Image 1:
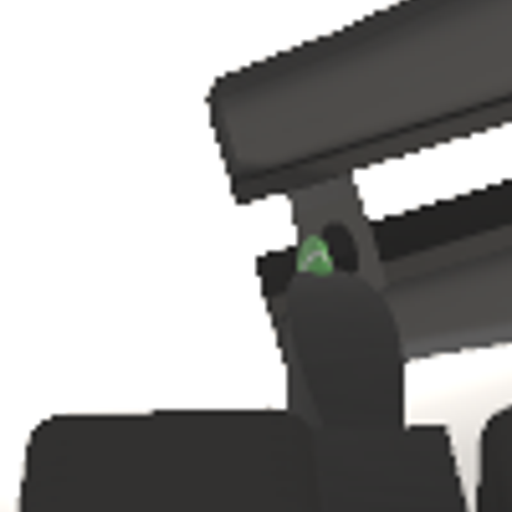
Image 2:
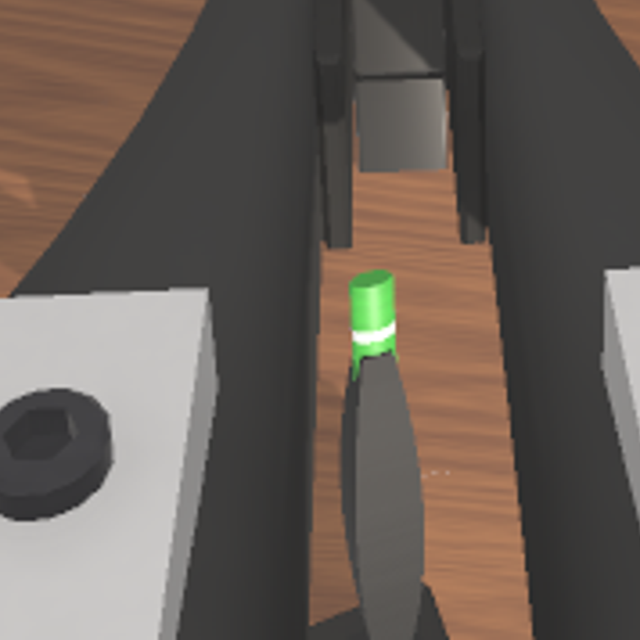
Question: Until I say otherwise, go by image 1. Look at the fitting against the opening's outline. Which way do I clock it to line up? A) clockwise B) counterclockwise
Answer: B
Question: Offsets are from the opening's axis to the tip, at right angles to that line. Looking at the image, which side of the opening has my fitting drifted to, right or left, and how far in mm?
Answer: Left, 2.5 mm
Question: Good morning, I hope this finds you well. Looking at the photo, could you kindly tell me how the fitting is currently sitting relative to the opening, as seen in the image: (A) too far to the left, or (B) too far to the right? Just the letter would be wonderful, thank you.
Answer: A
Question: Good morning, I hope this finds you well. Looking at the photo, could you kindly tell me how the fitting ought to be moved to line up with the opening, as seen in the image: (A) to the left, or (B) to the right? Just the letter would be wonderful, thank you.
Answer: B
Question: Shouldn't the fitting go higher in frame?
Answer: No
